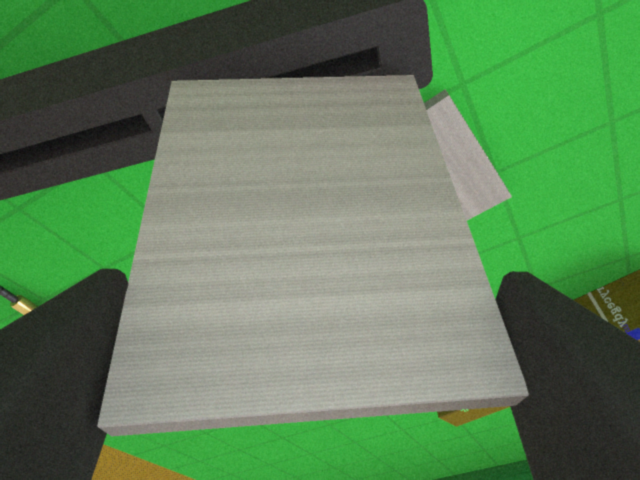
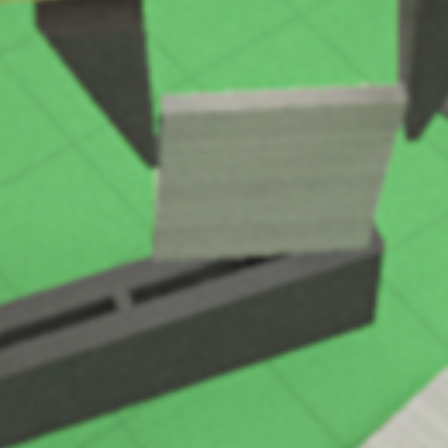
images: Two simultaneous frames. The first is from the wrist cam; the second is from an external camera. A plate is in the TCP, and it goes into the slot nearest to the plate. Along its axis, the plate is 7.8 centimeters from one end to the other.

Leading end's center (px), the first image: (295, 86)
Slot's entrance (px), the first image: (265, 89)
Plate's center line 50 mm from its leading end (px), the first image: (307, 253)
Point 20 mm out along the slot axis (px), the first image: (261, 131)
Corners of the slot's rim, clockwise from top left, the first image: (155, 110), (376, 47), (380, 68), (166, 127)
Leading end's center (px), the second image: (259, 247)
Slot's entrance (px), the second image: (232, 264)
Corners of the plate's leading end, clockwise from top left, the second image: (151, 245), (364, 232), (366, 248), (152, 261)
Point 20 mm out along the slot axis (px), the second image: (233, 221)
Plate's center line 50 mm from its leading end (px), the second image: (274, 155)
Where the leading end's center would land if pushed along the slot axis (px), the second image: (259, 254)
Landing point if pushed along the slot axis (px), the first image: (295, 80)
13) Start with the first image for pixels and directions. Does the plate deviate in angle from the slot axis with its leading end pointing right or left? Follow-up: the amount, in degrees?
Left, 3 degrees
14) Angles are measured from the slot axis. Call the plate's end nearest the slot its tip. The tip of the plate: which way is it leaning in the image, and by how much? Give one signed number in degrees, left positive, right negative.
3°
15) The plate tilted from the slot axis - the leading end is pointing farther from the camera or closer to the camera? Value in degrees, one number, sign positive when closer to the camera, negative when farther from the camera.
8
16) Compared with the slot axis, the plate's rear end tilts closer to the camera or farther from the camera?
Farther
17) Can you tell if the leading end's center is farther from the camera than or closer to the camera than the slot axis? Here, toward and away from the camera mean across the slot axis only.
Closer
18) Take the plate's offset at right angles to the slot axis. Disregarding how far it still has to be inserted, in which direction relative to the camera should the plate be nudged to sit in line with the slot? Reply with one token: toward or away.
away
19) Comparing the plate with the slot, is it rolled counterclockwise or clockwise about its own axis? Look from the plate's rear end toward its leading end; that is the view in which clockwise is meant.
Clockwise
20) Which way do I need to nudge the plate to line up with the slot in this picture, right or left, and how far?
Left, 7.3 mm
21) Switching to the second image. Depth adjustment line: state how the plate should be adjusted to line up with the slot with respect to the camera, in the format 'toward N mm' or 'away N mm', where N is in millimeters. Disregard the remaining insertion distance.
toward 3.5 mm
